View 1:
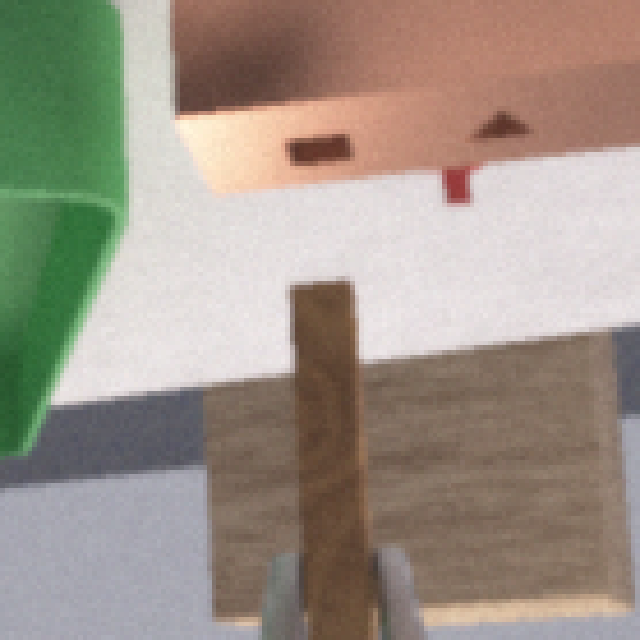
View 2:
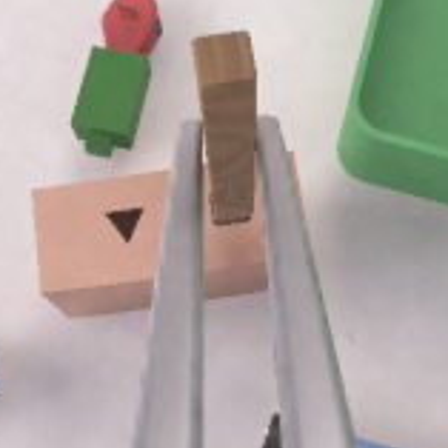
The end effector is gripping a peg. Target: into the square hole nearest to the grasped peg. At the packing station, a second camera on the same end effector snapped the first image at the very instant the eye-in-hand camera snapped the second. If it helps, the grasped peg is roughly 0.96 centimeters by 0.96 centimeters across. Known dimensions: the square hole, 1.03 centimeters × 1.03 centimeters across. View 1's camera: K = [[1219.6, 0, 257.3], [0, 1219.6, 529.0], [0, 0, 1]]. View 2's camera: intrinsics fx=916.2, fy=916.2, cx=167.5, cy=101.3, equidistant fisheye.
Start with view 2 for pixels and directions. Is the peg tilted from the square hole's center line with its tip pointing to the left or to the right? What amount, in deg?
0°
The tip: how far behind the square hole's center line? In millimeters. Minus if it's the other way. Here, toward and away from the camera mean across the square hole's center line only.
-6
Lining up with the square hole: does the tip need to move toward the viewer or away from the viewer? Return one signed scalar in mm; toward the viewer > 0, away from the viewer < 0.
-6
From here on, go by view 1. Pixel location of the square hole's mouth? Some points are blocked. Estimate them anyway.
(319, 150)
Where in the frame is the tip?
(322, 290)
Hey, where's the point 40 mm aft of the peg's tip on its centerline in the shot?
(337, 553)
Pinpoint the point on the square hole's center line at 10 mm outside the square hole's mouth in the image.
(322, 211)
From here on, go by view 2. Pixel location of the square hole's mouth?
(230, 206)
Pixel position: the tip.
(232, 200)
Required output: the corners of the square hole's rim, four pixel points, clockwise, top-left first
(208, 190), (245, 185), (251, 221), (213, 227)
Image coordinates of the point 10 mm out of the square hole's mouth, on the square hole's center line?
(229, 195)
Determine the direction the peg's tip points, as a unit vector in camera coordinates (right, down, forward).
[0.08, 0.39, 0.92]
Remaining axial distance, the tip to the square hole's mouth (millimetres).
25 mm
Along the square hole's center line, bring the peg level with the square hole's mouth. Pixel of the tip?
(233, 227)
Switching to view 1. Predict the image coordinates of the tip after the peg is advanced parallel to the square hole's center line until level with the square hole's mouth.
(314, 134)
